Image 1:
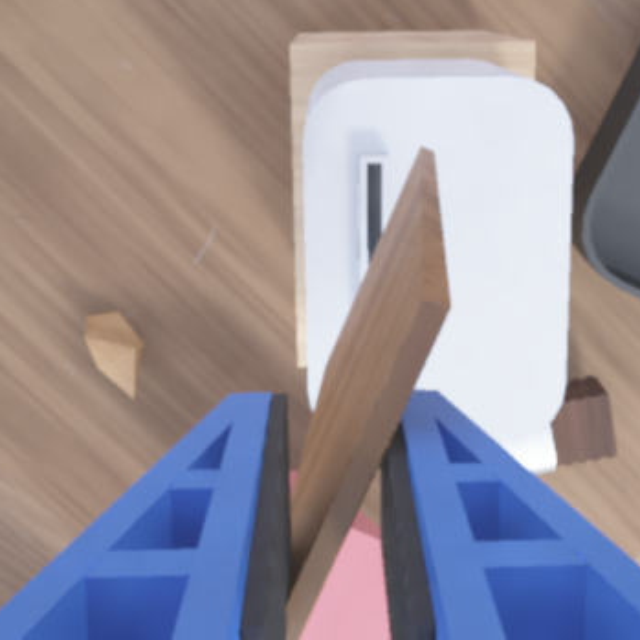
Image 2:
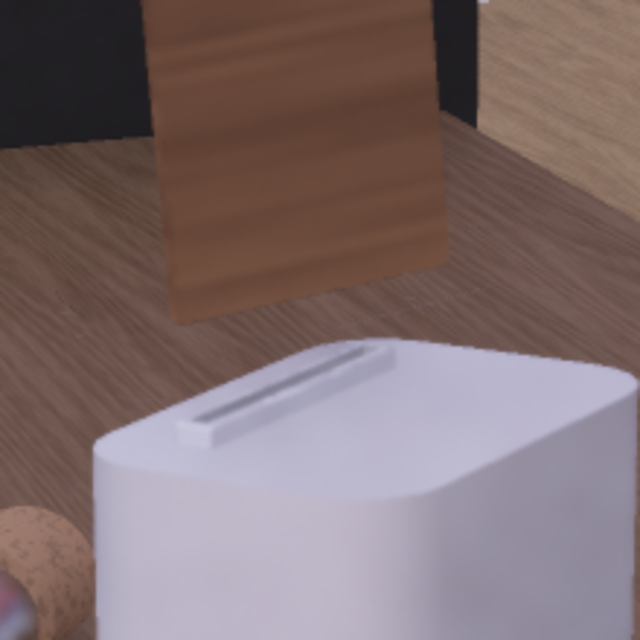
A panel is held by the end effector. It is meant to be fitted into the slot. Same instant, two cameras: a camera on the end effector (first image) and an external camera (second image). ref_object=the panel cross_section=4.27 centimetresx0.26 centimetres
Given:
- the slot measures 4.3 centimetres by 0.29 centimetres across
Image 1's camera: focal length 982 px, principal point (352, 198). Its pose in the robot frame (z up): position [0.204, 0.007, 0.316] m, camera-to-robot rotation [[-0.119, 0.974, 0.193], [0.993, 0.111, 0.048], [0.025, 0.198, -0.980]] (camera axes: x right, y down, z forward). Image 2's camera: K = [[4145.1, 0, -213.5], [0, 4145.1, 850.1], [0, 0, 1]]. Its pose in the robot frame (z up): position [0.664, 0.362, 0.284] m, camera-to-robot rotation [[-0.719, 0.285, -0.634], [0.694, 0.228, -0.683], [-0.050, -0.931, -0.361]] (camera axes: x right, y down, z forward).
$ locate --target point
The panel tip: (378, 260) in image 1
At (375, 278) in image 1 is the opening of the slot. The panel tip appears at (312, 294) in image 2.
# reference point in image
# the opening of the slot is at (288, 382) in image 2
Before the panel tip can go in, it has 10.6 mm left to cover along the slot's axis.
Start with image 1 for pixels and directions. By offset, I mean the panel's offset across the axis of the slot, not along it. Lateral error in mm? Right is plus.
1.1 mm
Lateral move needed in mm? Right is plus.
-1.1 mm
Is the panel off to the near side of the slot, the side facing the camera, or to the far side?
near
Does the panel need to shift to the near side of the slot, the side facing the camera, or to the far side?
far
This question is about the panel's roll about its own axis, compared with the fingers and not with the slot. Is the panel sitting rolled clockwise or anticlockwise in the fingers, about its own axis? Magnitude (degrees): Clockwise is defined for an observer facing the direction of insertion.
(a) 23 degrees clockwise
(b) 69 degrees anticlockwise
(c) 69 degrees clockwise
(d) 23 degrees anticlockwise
a
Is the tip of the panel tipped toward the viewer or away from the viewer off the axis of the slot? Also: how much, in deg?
Away, 1 degree
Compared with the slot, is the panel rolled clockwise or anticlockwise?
Clockwise
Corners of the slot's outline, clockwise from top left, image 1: (366, 162), (382, 162), (383, 387), (368, 388)
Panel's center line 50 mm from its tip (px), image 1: (362, 366)
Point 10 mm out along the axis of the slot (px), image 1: (378, 293)
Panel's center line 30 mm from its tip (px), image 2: (294, 65)
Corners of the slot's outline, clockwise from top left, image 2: (188, 420), (363, 344), (382, 347), (207, 423)
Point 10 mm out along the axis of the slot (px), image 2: (287, 308)
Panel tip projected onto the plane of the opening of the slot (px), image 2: (313, 372)
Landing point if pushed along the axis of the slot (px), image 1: (375, 245)
